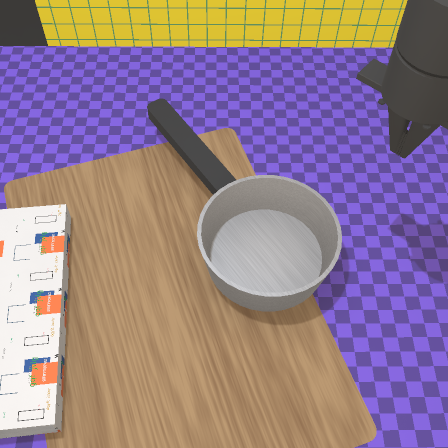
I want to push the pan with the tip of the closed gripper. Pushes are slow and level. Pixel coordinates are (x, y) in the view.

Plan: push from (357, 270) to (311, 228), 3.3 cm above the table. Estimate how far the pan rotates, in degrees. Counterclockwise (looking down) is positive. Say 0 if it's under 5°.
18
